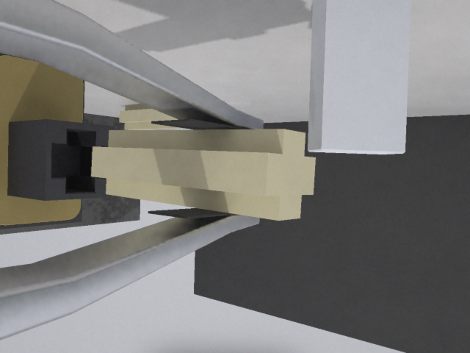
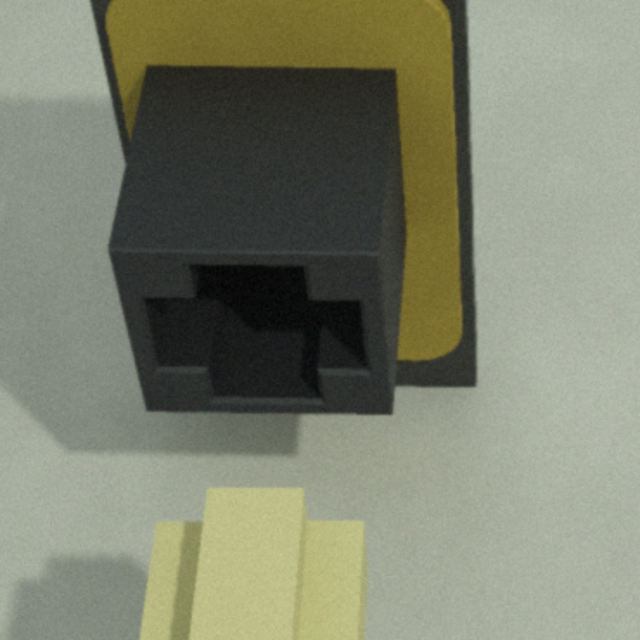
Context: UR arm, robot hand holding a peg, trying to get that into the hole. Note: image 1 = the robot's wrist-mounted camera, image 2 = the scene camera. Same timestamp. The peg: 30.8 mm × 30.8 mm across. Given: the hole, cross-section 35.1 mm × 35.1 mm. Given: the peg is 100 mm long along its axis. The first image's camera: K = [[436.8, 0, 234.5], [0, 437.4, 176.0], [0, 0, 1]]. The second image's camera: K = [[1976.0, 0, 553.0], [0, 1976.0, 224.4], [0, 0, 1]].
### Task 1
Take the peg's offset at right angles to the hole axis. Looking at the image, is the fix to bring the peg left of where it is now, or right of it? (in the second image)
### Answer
The fix is to bring it left.
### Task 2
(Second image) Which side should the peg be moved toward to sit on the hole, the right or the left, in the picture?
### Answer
left
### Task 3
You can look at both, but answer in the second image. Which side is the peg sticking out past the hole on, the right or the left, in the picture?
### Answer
right
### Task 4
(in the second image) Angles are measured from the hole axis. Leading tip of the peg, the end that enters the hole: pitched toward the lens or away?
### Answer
Away
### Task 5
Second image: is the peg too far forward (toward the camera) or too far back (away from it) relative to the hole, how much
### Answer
too far forward, 1 mm
